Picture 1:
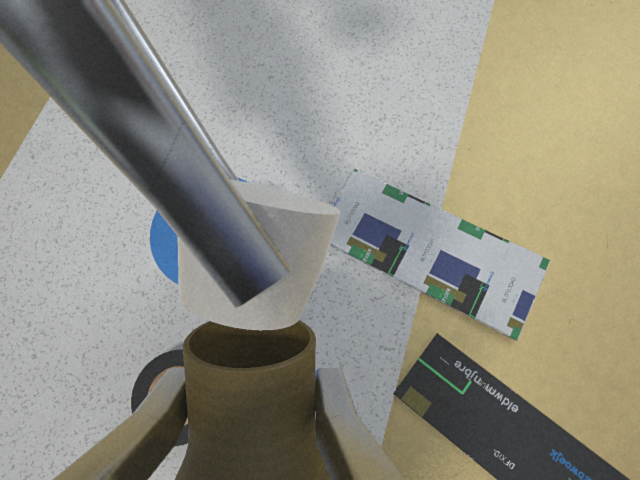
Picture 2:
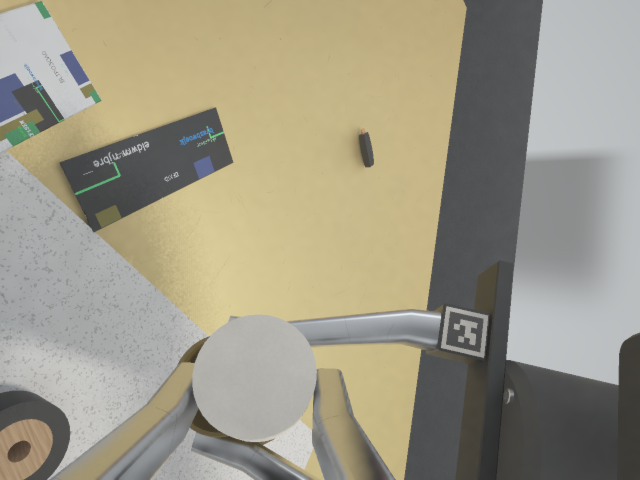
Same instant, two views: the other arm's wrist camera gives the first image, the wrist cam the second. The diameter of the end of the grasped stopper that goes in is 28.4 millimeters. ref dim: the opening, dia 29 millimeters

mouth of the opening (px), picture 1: [250, 337]
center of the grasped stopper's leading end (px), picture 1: [241, 302]
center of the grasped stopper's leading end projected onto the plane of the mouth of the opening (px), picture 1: [243, 370]
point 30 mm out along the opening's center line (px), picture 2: [197, 381]
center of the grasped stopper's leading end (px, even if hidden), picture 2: [262, 393]
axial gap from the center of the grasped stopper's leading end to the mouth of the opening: 15 mm
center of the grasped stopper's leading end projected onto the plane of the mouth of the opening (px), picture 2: [267, 393]
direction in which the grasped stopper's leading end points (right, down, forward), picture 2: [-0.02, 0.52, 0.85]
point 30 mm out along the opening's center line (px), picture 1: [246, 215]

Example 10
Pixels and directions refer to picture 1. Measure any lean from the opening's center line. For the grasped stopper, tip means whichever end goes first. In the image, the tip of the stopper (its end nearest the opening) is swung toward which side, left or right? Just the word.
left

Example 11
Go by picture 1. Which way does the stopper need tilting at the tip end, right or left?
Right

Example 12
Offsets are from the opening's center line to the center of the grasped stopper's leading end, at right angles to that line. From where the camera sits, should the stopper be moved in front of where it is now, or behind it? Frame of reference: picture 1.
behind

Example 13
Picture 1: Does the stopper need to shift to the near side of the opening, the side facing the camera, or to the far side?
far
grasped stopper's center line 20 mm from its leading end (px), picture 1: [261, 206]
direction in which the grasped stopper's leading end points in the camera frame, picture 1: [-0.22, 0.95, 0.20]
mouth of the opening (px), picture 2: [220, 383]

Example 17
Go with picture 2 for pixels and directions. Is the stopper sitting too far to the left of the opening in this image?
No

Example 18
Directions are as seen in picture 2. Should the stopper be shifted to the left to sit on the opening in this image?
Yes
